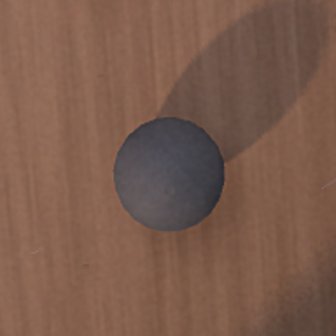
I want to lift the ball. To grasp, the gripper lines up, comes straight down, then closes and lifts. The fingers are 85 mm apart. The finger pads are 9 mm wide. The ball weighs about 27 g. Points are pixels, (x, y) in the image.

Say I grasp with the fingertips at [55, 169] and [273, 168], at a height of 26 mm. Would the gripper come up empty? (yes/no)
no
